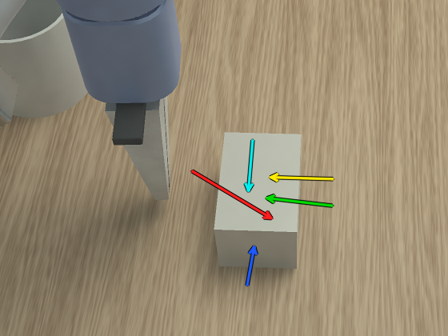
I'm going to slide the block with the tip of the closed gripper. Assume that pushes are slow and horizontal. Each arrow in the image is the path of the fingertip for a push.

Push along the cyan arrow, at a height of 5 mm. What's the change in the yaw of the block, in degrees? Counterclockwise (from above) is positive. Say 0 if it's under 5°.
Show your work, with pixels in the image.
The push goes from (252, 140) to (248, 190).
In the image, it goes mostly down.
The center of mass is at (260, 199). Projected to the push's height, it's at (261, 214).
The push's line passes left of the center of mass.
Pushing down, left of the center of mass, turns it counterclockwise.
Answer: 8
